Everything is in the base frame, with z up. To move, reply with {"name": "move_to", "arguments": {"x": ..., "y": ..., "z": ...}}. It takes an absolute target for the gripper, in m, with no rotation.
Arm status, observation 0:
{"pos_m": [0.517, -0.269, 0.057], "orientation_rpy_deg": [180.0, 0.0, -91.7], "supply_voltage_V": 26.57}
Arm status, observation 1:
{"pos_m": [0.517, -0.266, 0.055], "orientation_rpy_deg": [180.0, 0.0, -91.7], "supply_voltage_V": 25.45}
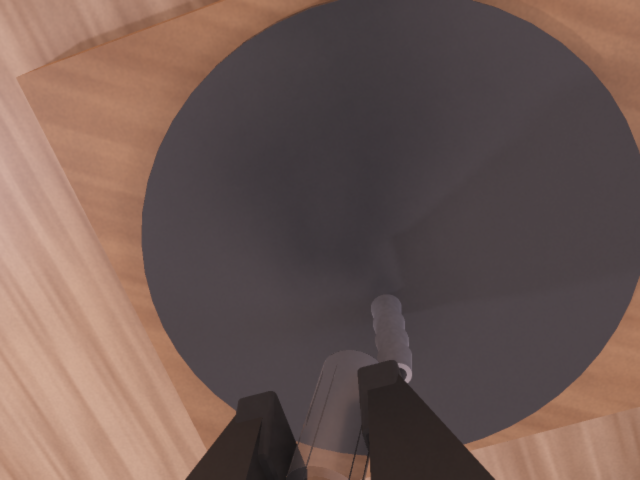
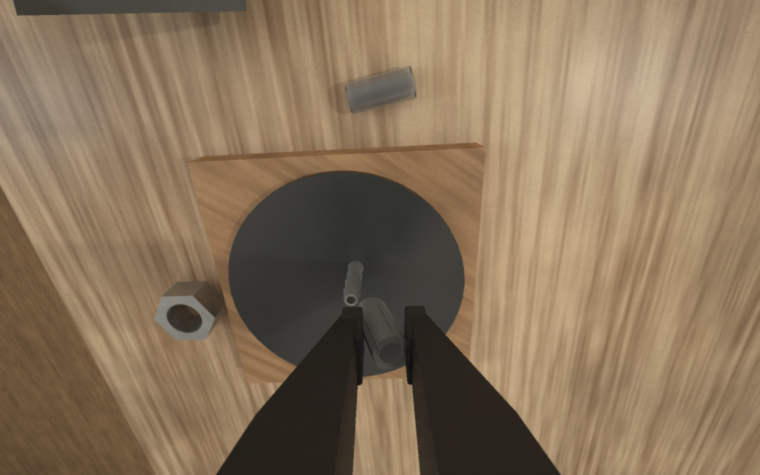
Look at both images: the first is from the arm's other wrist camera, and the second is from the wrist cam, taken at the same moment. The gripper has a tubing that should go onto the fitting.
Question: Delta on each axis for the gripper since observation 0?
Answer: [0.000, 0.003, -0.002]
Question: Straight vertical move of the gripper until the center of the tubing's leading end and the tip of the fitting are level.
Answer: {"name": "move_to", "arguments": {"x": 0.517, "y": -0.266, "z": 0.053}}
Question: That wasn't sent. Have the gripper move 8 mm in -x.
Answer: {"name": "move_to", "arguments": {"x": 0.509, "y": -0.266, "z": 0.055}}
